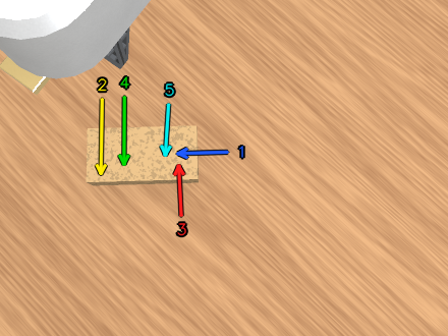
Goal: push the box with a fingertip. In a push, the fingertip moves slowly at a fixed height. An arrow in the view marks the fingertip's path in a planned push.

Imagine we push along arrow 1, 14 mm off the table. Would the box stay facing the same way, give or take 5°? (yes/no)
yes
